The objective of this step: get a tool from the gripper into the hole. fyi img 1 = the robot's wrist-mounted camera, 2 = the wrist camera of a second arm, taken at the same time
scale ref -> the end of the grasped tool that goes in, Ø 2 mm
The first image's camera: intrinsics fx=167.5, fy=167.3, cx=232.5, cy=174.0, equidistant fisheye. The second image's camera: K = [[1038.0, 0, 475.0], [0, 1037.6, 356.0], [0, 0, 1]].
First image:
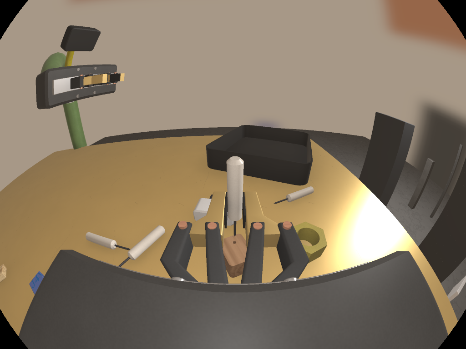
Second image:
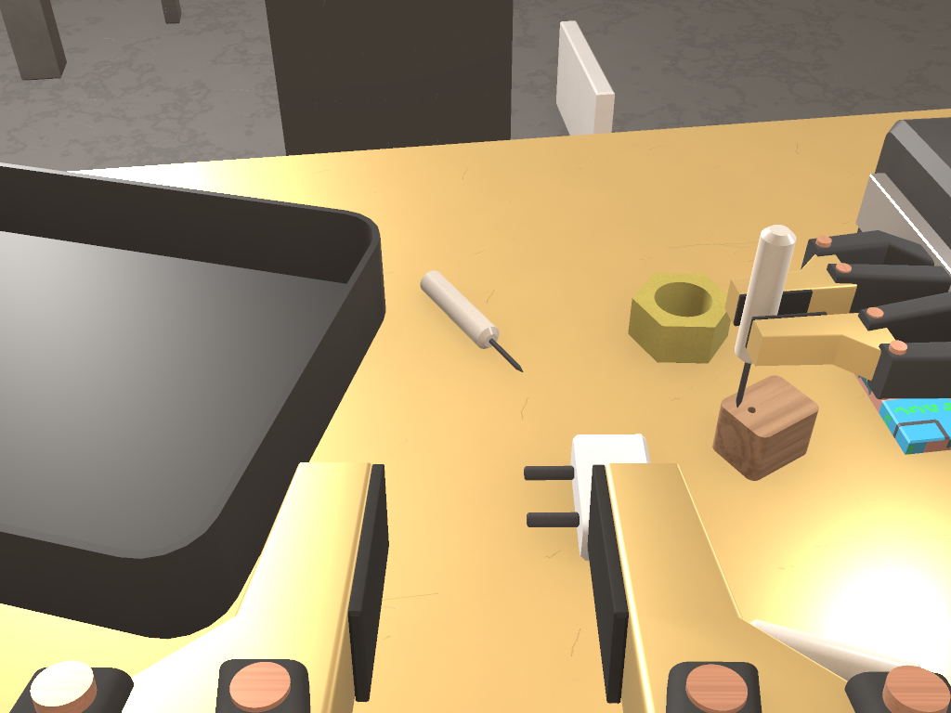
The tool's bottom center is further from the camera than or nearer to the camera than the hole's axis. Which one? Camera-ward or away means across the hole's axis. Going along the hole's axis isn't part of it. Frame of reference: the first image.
Further

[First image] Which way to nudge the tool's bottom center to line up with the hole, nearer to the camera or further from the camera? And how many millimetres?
4.9 mm nearer

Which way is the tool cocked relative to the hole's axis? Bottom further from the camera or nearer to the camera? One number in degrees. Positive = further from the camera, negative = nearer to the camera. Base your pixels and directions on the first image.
+1

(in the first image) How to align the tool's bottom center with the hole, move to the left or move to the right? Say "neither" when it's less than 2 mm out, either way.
neither

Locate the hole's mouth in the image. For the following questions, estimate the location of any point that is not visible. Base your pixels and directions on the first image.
[234, 242]

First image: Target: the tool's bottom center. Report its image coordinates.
[234, 236]

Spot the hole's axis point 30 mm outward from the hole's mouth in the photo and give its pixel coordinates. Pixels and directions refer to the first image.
[234, 213]

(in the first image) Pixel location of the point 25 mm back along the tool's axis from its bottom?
[234, 213]

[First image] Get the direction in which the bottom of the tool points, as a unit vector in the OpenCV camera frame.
[0.00, 0.87, 0.50]

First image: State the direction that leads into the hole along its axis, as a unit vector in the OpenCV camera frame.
[0.01, 0.88, 0.48]

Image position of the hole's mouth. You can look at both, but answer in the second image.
[752, 409]

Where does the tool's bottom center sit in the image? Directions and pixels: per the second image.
[737, 407]

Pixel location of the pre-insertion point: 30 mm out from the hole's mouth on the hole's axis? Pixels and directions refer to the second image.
[769, 336]

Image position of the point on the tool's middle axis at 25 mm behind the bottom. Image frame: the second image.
[752, 346]

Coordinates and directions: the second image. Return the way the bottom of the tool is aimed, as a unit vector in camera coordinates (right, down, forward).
[-0.01, 0.77, 0.64]

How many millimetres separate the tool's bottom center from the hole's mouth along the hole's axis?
1.2 mm

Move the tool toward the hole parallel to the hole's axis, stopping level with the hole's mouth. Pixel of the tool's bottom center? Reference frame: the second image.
[736, 410]

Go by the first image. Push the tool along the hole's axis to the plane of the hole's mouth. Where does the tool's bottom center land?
[234, 237]
